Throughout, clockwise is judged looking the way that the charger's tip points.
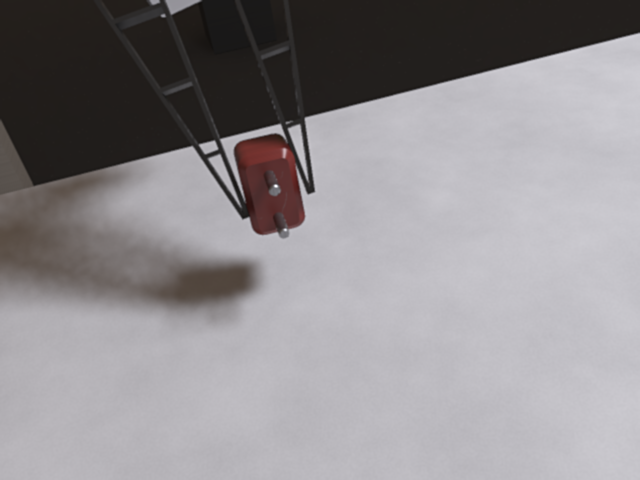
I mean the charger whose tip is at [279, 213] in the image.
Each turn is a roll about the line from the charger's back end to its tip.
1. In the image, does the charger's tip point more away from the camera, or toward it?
toward
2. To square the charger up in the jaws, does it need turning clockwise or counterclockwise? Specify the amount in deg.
clockwise, 8°
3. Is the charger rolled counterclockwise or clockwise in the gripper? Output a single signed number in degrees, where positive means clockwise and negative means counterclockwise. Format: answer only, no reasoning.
-8
